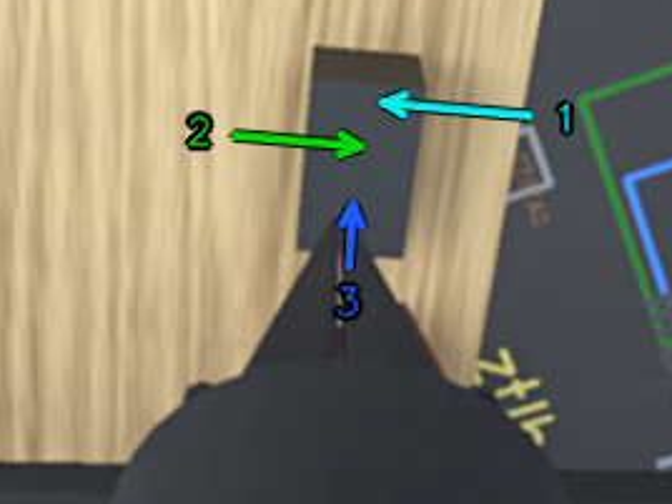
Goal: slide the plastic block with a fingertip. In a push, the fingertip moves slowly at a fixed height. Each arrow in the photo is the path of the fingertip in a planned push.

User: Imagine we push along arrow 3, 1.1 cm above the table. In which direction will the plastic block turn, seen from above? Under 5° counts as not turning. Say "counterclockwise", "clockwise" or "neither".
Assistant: neither
